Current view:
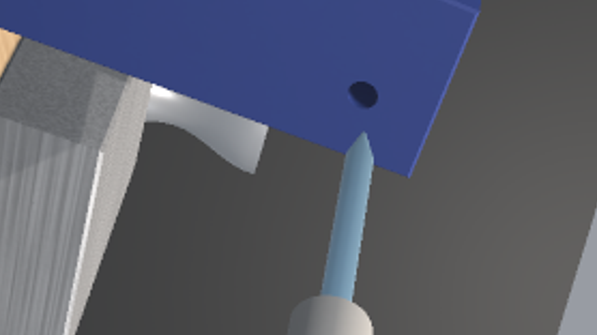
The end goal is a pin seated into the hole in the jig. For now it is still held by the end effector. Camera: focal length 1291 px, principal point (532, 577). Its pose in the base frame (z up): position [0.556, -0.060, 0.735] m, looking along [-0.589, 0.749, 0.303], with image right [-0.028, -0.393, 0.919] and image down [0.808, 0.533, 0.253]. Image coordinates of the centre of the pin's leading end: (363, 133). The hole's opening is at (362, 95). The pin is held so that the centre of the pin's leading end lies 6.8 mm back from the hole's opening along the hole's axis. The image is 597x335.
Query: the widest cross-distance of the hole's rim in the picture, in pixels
31 px
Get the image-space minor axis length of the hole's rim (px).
26 px
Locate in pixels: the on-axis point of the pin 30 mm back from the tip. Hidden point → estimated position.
(330, 330)
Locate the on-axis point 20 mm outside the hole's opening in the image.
(341, 215)
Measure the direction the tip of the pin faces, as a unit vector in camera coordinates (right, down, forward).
[0.02, -0.80, 0.60]
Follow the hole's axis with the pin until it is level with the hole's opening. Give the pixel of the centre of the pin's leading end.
(370, 95)
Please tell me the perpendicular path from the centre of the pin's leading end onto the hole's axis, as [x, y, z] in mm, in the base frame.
[0.0, 0.3, -0.8]
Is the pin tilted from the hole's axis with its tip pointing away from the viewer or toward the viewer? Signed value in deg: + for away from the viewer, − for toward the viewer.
1
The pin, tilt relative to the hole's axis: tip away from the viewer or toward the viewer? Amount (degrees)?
away, 1°
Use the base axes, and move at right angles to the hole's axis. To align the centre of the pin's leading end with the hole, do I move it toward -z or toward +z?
-z
